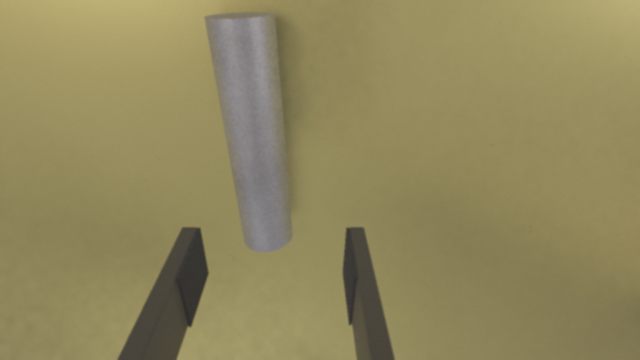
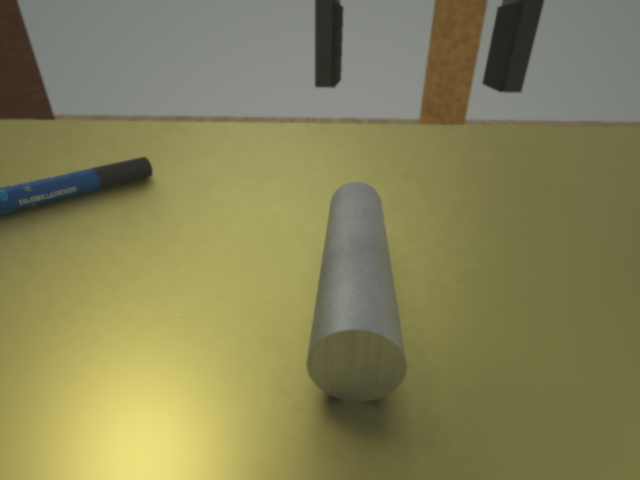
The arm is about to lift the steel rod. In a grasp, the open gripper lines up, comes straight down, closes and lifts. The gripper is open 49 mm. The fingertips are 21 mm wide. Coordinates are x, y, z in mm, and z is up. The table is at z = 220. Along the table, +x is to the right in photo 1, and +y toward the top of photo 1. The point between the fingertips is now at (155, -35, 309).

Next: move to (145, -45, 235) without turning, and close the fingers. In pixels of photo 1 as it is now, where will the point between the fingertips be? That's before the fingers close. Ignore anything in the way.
(267, 175)

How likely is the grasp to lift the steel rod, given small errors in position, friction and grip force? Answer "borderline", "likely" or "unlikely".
borderline

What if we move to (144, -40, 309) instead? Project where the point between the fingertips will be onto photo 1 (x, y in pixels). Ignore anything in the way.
(245, 262)

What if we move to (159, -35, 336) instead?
(281, 317)

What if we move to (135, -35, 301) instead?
(221, 238)

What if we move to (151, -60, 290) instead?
(273, 265)
